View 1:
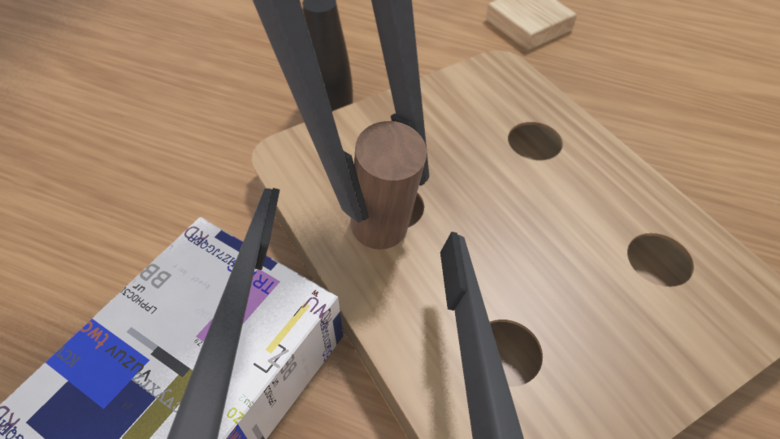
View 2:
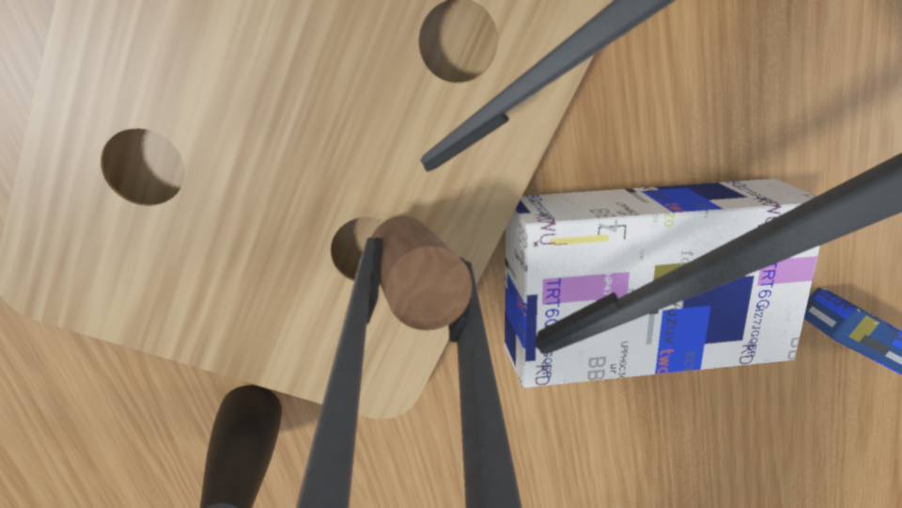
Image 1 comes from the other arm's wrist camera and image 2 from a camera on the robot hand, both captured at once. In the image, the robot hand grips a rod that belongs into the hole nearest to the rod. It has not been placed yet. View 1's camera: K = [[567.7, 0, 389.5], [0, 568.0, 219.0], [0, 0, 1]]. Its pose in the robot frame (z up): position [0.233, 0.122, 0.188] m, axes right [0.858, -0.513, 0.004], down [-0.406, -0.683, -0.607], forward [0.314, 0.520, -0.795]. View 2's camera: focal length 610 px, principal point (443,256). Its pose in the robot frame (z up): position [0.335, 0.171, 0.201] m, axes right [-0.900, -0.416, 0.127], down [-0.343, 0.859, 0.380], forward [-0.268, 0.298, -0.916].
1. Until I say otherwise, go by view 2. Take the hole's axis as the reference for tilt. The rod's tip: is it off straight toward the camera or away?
Away, by 9.1°.

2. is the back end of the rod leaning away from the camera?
no

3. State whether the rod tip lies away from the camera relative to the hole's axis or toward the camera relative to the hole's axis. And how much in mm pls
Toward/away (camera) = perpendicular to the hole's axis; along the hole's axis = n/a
0.1 mm toward

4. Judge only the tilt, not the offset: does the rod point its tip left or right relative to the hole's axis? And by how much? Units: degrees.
5.2 deg left

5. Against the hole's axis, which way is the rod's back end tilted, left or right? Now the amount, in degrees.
5.2 deg right

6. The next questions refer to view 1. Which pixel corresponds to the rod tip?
(379,223)

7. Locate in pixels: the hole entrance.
(394,206)

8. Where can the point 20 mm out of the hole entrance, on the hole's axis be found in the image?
(394,171)

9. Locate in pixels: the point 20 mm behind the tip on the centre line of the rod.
(383,195)

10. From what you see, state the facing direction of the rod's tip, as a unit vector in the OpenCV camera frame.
[-0.09, 0.47, 0.88]

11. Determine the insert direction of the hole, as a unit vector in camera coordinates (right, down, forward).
[0.00, 0.61, 0.79]

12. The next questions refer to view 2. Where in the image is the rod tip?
(402,249)

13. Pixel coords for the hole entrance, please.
(366,250)

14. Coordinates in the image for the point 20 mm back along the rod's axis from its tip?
(412,263)

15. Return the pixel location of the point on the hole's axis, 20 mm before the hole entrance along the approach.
(367,276)

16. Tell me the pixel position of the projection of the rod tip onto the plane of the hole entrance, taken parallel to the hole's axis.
(401,246)

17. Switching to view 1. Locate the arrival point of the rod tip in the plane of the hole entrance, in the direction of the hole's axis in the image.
(379,226)

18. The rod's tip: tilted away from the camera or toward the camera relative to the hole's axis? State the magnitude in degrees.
9.2 deg away

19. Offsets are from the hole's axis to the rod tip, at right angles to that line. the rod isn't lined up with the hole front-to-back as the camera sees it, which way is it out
forward, toward the camera

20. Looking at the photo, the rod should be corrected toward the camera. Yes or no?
No
